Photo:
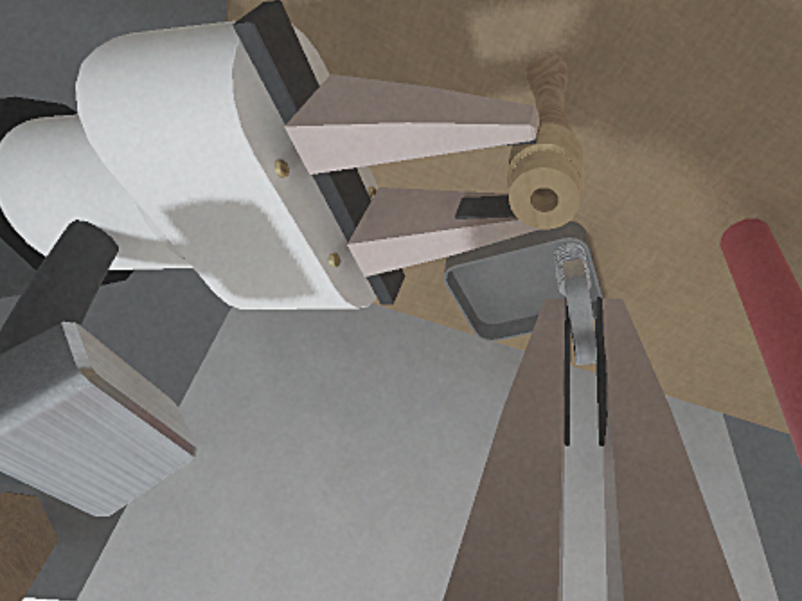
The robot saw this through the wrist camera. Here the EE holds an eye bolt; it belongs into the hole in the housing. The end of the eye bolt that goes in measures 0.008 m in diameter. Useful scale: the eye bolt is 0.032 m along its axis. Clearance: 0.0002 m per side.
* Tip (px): (569, 254)
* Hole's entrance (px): (544, 200)
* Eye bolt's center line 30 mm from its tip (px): (585, 348)
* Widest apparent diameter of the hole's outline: 28 px
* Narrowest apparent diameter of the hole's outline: 24 px
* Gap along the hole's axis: 28 mm
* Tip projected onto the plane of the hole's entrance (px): (570, 192)
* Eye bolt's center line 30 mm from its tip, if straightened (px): (568, 344)

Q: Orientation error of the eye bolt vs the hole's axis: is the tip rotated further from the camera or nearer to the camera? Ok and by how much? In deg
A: Nearer, 3 degrees

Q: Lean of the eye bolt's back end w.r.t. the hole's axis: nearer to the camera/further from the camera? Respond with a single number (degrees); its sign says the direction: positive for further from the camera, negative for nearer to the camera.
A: 3

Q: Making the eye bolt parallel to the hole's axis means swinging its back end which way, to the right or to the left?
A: Left
